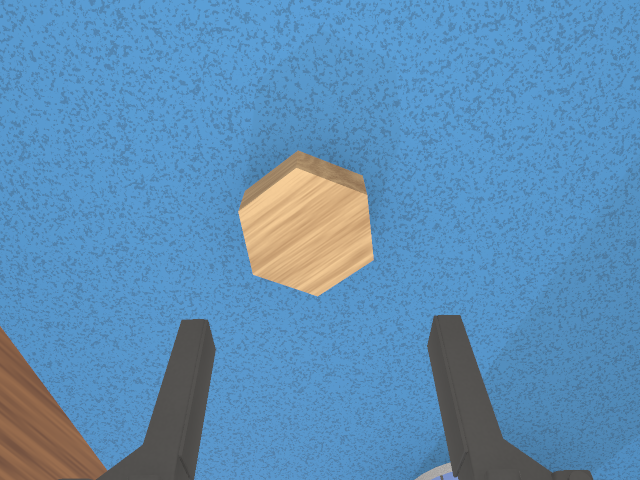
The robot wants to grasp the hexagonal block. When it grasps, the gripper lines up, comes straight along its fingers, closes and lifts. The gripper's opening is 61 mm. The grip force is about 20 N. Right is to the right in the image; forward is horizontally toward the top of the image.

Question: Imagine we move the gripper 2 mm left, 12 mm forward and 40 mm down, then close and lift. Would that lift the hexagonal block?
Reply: Yes.

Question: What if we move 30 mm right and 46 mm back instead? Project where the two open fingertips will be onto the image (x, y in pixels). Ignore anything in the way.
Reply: [320, 447] and [509, 444]

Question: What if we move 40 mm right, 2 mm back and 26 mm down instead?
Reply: [348, 287] and [534, 284]

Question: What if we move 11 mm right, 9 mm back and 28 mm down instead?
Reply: [261, 301] and [441, 298]
